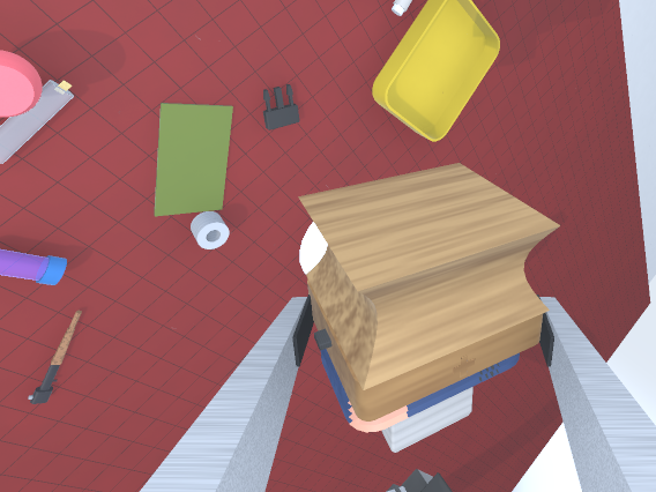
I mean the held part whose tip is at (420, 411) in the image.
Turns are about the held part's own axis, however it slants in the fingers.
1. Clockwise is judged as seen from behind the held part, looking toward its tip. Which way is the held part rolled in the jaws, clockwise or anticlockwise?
Anticlockwise
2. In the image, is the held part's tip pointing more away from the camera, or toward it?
Away
